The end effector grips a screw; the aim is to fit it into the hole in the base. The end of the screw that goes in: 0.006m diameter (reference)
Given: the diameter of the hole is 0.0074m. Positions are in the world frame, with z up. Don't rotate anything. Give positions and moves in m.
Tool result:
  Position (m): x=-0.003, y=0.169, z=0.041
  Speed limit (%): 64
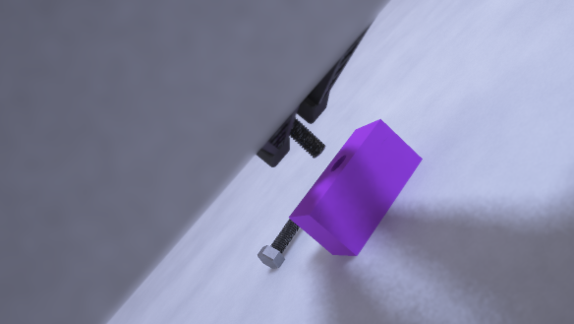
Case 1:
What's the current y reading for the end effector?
0.169 m

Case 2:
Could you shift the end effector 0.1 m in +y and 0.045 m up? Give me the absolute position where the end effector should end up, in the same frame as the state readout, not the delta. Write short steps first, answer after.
Now at x=-0.003, y=0.169, z=0.041
Move by x=0.000, y=0.100, z=0.045
x: -0.003 + 0.000 = -0.003
y: 0.169 + 0.100 = 0.269
z: 0.041 + 0.045 = 0.086
Answer: x=-0.003, y=0.269, z=0.086
